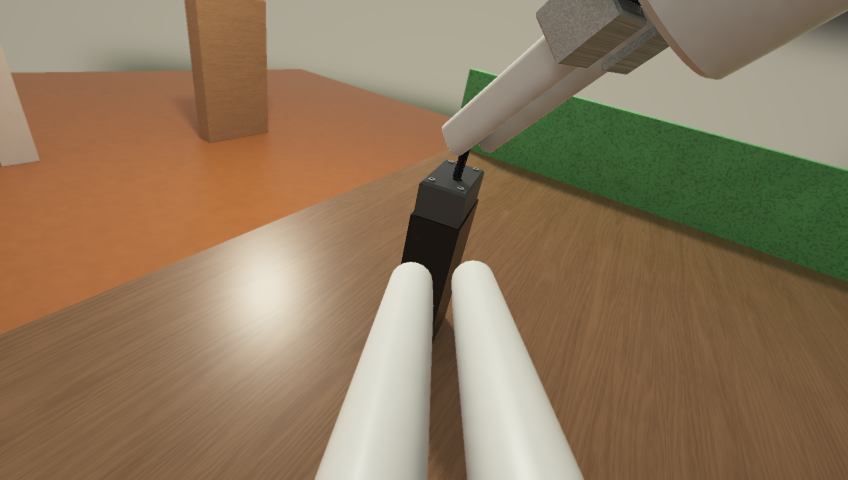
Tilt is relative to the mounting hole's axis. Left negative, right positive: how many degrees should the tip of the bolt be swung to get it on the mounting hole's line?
4°
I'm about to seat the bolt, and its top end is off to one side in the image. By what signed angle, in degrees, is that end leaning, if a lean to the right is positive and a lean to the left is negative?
4°
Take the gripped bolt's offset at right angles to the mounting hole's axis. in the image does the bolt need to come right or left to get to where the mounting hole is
right
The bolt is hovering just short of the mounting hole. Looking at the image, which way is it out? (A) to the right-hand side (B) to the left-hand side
B
